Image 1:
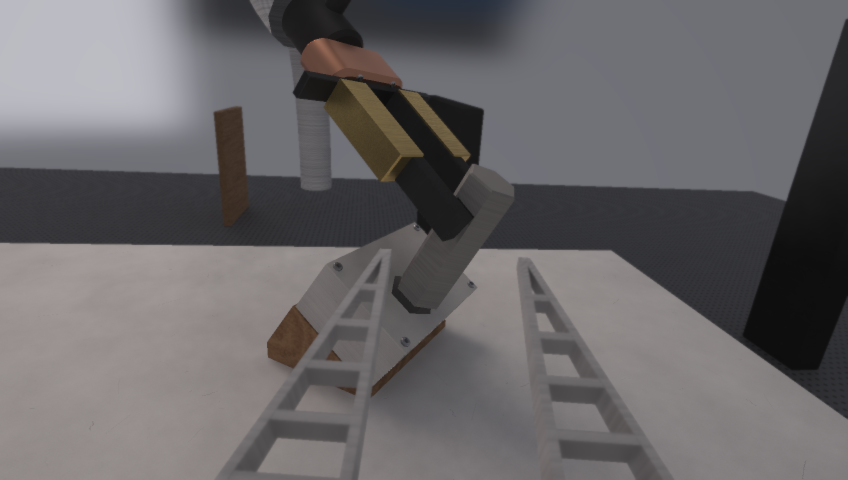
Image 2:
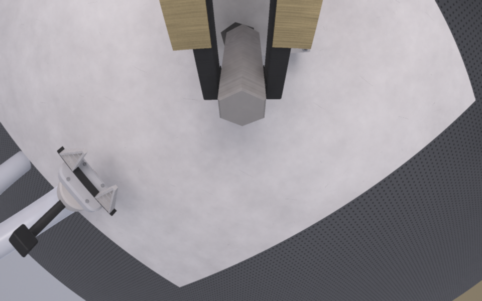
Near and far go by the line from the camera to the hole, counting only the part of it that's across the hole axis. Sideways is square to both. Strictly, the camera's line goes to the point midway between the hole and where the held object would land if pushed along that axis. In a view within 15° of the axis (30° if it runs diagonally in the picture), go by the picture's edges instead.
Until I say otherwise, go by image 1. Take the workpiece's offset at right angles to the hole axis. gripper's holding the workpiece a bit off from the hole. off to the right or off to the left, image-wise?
to the right

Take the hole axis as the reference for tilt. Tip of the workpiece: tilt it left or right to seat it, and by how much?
Left by 8°

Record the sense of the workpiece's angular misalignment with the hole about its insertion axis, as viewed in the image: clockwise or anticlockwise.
clockwise

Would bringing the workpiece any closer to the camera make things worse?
No

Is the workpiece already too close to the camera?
No
